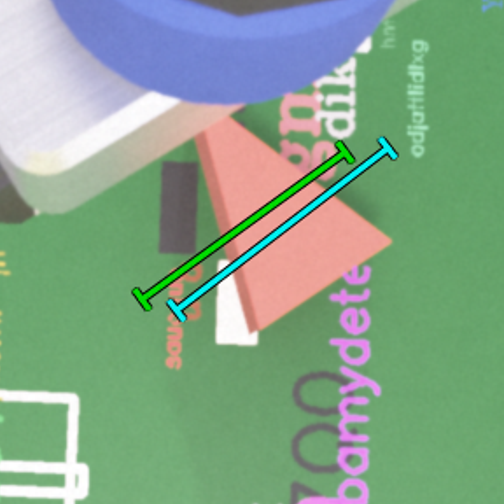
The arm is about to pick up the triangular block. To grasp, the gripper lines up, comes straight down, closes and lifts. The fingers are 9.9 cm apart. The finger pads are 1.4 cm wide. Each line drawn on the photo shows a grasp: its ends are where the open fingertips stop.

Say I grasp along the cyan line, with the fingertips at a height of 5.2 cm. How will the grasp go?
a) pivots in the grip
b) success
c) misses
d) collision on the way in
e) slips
c
